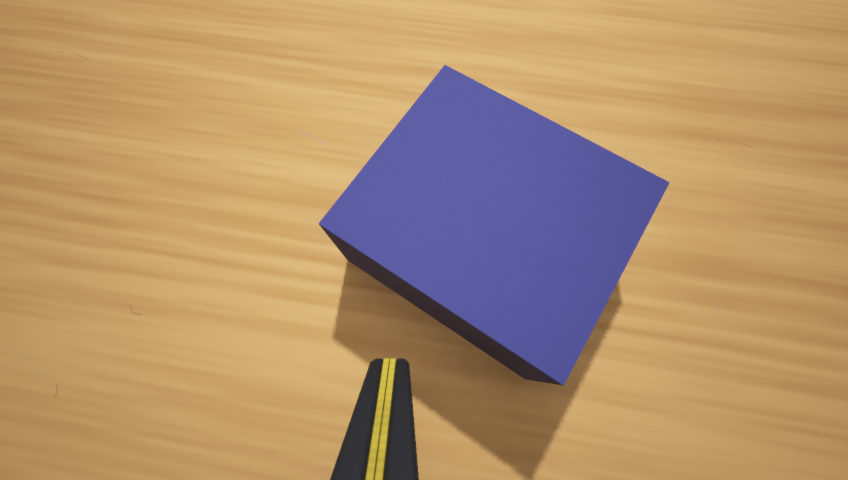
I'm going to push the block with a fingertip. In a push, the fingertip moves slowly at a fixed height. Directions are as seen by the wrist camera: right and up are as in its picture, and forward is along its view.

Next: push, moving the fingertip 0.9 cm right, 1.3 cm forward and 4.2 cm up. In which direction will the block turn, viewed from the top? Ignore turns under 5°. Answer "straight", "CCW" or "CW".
CW

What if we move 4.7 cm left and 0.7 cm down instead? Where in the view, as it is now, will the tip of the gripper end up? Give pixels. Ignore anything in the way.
(205, 389)
